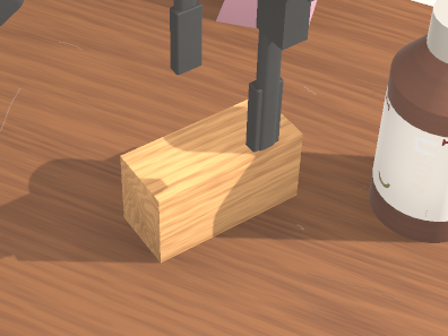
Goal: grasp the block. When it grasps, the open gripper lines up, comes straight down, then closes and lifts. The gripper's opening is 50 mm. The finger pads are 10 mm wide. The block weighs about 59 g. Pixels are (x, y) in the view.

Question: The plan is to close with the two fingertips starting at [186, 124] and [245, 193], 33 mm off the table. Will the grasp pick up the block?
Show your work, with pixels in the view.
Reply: Way in: clear.
The fingers overlap it by 8 mm from their tips.
Width at the pads: 32 mm
Once gripped, the pads press on it head-on.
Weight: about 59 g
Center of mass: [212, 176], 1 mm horizontally from the middle of where it's gripped
The pads can hold that.
Answer: Yes
